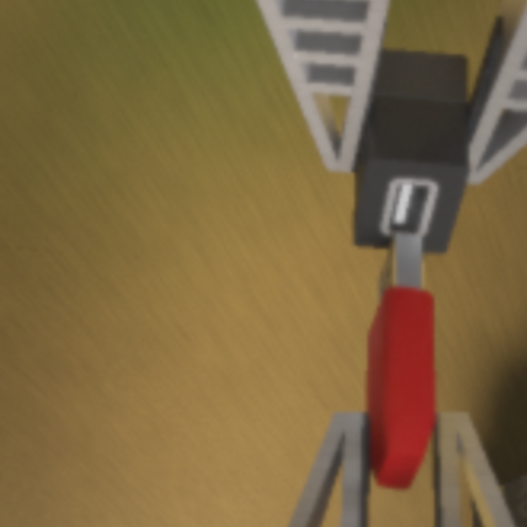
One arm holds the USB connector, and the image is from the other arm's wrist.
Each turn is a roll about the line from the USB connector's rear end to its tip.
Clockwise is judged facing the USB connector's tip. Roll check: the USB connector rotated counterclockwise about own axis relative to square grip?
Yes

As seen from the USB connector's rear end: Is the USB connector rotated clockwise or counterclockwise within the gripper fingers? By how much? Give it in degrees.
Clockwise, 15°

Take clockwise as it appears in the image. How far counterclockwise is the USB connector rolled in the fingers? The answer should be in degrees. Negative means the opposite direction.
-15

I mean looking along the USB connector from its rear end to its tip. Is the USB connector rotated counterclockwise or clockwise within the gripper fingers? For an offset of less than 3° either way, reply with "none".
Clockwise
